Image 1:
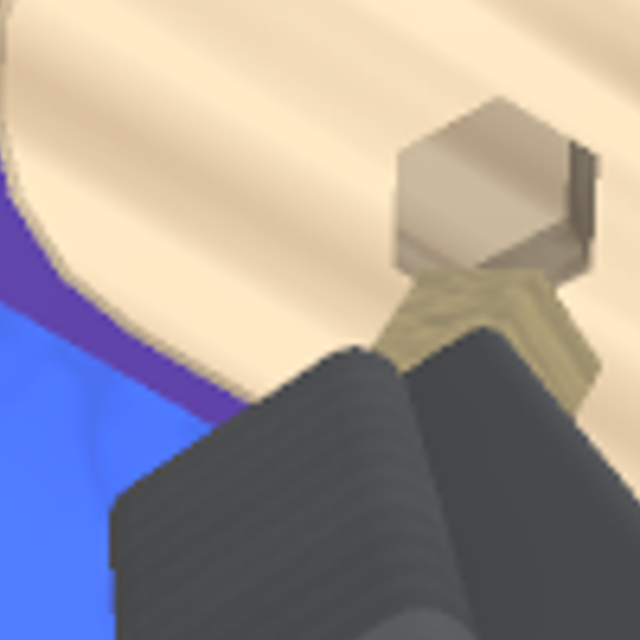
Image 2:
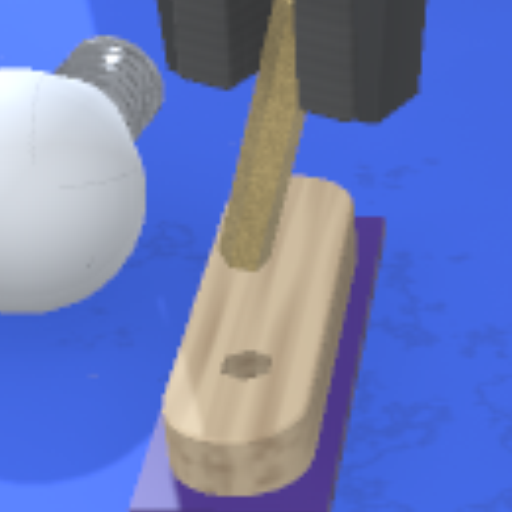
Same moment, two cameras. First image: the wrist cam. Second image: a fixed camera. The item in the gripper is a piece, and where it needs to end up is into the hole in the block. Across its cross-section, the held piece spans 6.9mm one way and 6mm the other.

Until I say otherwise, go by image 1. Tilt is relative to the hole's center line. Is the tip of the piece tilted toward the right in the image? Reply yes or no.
yes

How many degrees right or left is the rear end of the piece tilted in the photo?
17.6° left.

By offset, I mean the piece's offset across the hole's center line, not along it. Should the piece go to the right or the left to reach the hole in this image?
The right

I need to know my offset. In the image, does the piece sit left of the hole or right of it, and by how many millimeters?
Left of it, 2 mm

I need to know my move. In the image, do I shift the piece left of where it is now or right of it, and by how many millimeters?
Right of it, 2 mm
